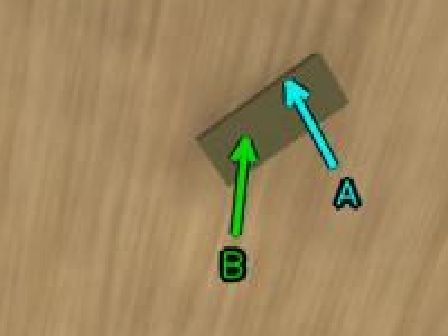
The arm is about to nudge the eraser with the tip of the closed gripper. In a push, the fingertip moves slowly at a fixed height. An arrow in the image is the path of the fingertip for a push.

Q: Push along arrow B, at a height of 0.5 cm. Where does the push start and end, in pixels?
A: From (235, 233) to (245, 141)

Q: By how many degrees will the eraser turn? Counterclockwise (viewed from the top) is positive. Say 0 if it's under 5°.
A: -25
